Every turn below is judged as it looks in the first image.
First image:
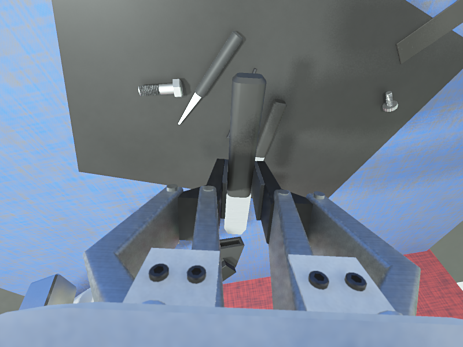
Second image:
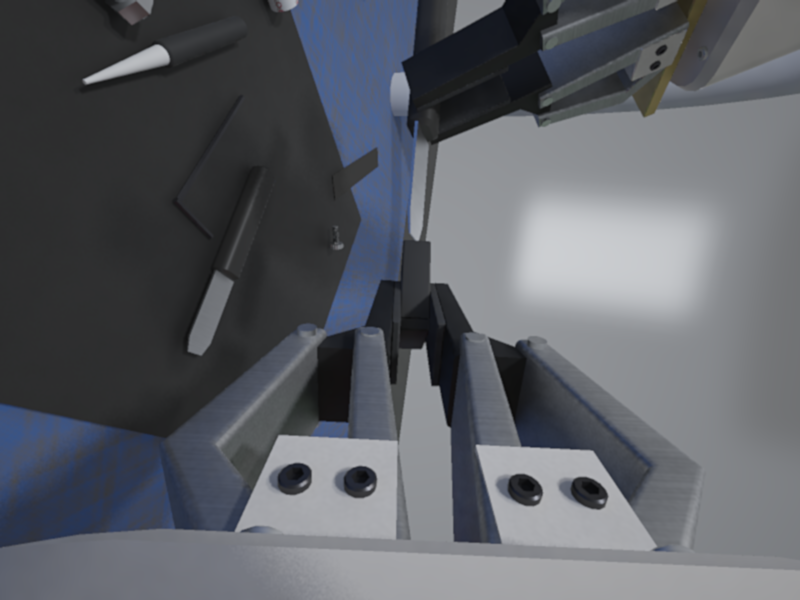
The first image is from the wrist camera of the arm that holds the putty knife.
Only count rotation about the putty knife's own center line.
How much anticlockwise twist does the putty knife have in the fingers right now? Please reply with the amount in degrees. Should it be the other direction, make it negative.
0
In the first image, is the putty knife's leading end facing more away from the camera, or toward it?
away
